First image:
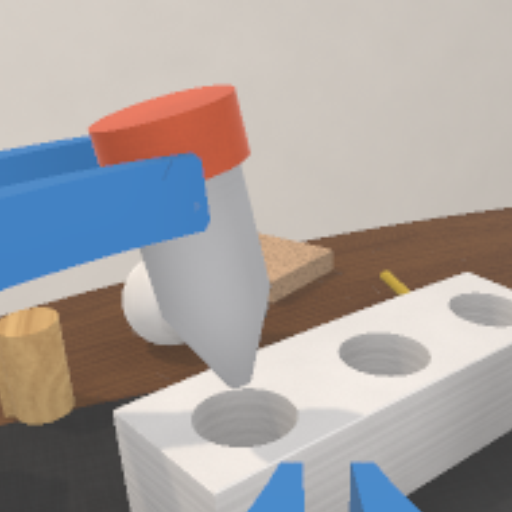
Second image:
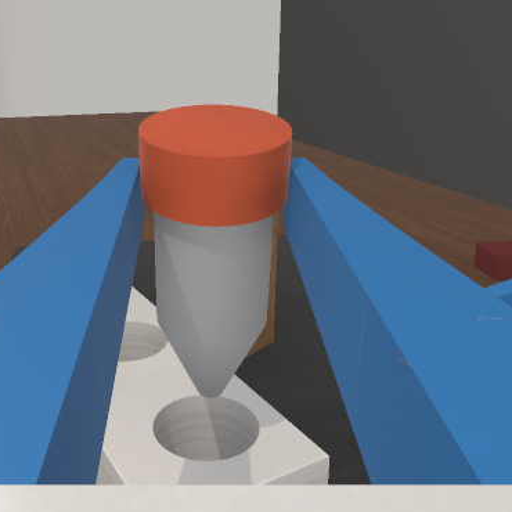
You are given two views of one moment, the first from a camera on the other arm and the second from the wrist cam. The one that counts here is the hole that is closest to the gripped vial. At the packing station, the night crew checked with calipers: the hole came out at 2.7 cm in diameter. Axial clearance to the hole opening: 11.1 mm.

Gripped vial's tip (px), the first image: (239, 380)
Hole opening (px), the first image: (244, 416)
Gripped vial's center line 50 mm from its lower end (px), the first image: (183, 186)
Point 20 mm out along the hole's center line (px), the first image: (241, 345)
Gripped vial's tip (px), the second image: (210, 388)
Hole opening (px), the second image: (206, 425)
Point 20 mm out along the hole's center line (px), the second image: (206, 353)
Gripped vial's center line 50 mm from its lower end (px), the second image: (213, 208)
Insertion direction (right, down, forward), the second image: [0.00, 0.97, 0.24]
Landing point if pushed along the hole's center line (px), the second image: (209, 427)
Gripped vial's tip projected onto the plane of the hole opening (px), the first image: (241, 418)

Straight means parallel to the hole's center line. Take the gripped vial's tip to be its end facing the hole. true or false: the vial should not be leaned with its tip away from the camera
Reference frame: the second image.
true

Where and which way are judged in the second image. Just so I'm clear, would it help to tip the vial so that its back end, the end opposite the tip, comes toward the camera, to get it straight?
No

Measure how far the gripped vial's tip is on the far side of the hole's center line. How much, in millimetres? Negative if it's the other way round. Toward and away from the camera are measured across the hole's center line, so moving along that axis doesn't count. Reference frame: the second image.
-1.0

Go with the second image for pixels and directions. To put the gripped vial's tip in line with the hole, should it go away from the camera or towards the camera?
Away

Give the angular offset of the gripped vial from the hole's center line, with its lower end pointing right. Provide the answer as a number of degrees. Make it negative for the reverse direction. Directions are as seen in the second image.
0

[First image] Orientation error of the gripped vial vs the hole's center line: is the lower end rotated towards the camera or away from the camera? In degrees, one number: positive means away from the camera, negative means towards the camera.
1

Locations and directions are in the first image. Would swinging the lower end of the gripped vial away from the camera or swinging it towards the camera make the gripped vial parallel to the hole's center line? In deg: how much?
Towards, 1 degree
